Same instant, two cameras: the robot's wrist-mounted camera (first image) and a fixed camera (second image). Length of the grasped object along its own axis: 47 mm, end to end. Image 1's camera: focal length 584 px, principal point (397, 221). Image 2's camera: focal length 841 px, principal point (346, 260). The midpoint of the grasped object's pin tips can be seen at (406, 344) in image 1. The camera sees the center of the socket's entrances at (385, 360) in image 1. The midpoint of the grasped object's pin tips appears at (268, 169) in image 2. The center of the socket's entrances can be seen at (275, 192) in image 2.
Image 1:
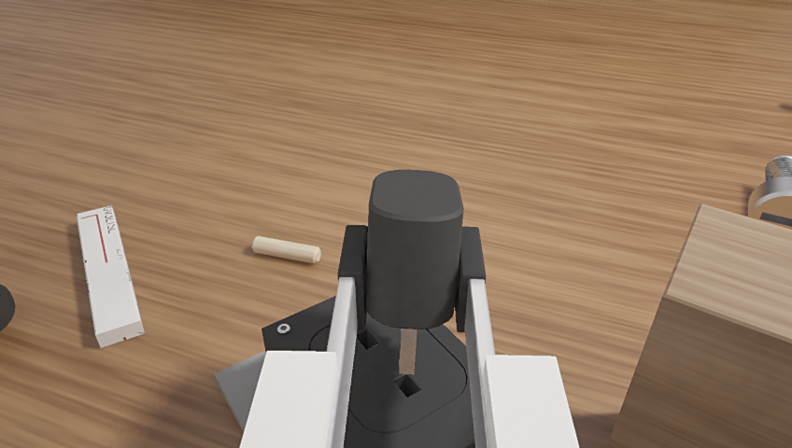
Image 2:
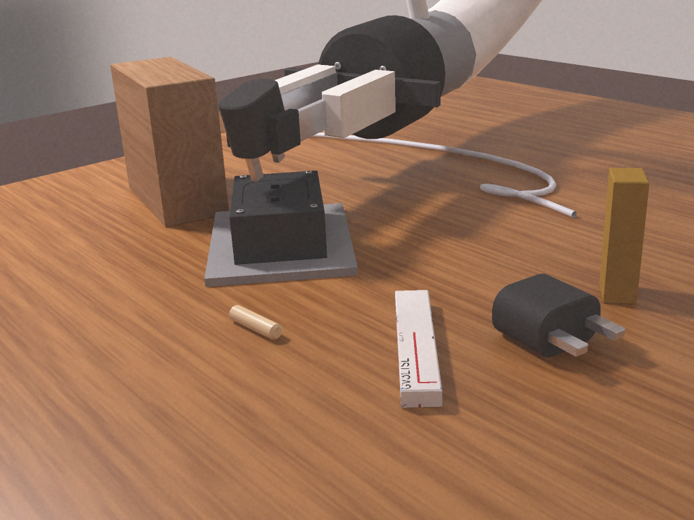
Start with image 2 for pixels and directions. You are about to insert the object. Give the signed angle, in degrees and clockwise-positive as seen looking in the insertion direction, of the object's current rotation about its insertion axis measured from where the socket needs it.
+36°

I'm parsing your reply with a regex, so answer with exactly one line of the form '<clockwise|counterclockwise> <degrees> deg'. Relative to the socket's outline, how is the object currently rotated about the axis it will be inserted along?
clockwise 36 deg

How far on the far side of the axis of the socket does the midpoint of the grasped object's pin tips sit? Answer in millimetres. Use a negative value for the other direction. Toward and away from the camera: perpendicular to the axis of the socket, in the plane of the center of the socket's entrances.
6.9

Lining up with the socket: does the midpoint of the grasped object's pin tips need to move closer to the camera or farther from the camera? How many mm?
Closer, 6.9 mm

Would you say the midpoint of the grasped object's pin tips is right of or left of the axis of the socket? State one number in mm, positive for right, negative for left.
-2.6

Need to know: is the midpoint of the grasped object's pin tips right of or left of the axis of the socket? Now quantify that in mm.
Left, 2.6 mm

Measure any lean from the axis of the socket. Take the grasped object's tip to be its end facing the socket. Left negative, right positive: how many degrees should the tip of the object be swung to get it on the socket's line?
-9°

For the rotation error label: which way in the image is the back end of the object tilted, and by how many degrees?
Left, 9°

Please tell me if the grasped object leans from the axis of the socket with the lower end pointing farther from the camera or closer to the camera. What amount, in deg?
Farther, 9°

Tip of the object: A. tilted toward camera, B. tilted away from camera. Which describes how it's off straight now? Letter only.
B

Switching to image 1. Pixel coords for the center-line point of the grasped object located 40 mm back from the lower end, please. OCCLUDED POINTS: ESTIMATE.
(414, 216)

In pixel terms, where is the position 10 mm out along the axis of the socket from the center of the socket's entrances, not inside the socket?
(385, 337)

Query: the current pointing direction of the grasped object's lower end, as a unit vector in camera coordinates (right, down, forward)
[-0.04, 0.92, 0.38]

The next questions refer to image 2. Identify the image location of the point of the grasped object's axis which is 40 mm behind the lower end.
(251, 105)

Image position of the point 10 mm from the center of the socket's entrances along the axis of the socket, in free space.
(274, 175)

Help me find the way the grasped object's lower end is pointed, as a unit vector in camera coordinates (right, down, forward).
[0.19, 0.81, 0.55]

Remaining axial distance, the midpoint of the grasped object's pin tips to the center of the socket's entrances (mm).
11.5 mm

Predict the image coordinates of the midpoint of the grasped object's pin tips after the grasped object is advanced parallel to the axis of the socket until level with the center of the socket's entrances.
(270, 188)

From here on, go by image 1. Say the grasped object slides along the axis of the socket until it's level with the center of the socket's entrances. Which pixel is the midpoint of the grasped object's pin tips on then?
(406, 371)

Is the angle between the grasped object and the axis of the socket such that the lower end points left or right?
Left
